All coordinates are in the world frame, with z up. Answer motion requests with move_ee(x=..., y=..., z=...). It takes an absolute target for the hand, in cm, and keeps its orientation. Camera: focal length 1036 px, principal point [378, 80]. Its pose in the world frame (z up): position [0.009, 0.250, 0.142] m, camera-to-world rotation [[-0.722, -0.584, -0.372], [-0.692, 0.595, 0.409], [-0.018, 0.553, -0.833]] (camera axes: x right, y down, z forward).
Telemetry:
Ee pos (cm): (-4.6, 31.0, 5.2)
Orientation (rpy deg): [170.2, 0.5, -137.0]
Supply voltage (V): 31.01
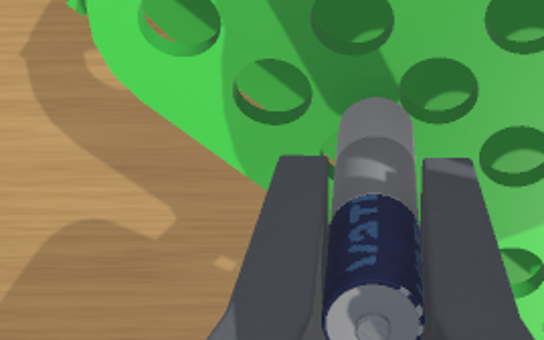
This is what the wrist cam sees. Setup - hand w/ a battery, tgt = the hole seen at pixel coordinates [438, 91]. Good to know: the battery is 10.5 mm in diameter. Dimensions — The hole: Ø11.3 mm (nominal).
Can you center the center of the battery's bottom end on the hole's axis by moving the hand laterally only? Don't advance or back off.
move_ee(x=-4.9, y=30.1, z=5.2)

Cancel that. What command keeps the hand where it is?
move_ee(x=-4.6, y=31.0, z=5.2)
